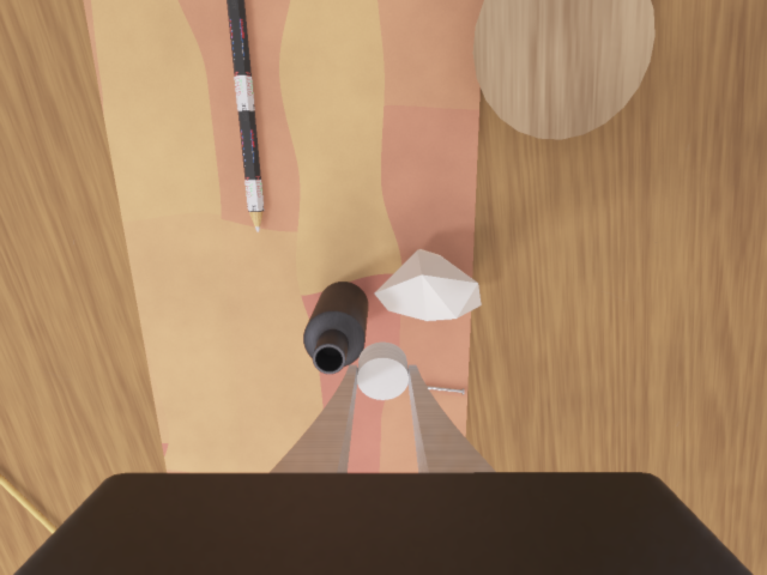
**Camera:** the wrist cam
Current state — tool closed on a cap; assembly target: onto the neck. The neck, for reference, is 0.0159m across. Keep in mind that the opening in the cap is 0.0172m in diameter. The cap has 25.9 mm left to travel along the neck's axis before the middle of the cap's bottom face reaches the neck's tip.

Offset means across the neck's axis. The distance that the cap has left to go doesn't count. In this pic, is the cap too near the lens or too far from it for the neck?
Too near
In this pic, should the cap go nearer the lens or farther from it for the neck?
Farther
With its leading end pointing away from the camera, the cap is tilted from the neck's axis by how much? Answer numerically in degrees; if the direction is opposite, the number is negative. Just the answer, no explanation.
-9
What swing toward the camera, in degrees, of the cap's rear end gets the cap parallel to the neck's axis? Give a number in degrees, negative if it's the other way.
+9
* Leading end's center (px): [382, 362]
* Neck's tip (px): [328, 359]
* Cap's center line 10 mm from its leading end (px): [382, 377]
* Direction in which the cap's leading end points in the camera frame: [0.00, -0.43, 0.90]
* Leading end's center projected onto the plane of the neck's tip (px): [382, 337]
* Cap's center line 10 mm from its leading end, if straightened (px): [382, 373]
